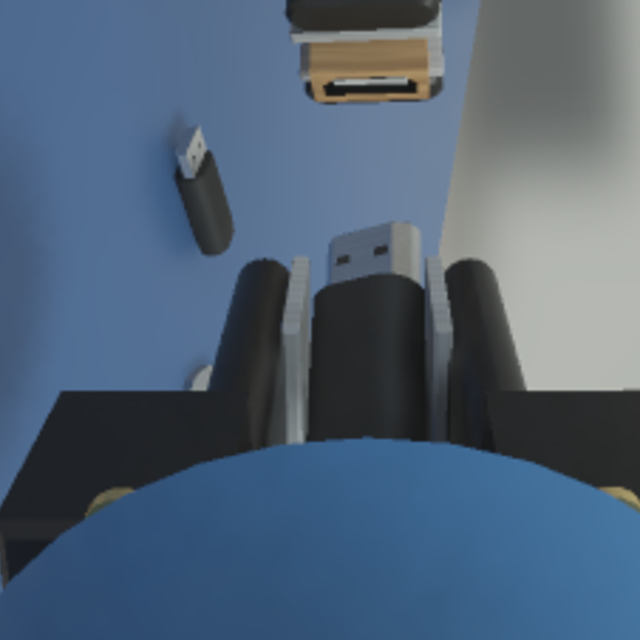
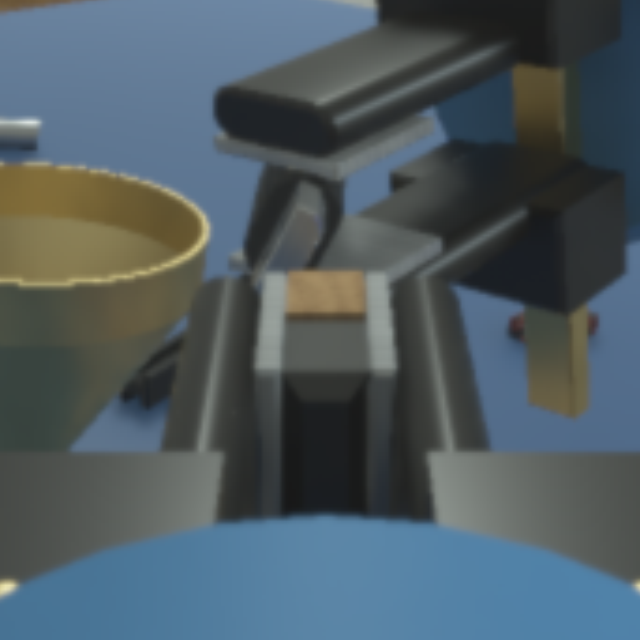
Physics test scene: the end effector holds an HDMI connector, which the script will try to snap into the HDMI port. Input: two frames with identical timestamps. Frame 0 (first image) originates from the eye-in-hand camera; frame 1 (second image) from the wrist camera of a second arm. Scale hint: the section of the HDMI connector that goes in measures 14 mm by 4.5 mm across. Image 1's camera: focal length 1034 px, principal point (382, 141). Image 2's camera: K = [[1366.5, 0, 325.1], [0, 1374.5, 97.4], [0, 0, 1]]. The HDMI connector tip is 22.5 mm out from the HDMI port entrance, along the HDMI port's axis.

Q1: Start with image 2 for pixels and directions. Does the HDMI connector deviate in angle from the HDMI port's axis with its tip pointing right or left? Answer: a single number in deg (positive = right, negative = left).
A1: -2
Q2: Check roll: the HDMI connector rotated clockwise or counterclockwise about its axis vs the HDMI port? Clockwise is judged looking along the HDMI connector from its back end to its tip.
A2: Counterclockwise
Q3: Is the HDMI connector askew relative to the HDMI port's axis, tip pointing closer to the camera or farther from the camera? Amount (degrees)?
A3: 0°
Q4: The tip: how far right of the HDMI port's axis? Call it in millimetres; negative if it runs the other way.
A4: -4.6
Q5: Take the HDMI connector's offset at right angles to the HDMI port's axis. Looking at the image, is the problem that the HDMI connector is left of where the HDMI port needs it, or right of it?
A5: It's left of it.
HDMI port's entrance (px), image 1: (370, 86)
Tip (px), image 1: (370, 234)
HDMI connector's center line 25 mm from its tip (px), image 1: (366, 405)
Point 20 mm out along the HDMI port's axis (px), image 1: (368, 204)
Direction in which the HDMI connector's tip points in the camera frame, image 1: [0.02, -0.84, 0.54]
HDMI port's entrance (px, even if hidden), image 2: (325, 345)
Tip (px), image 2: (288, 260)
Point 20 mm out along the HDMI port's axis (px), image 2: (325, 268)
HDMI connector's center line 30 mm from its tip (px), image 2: (301, 176)
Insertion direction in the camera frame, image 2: [0.00, 0.29, -0.96]
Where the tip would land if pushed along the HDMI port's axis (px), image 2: (283, 345)
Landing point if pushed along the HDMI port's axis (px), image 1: (372, 102)
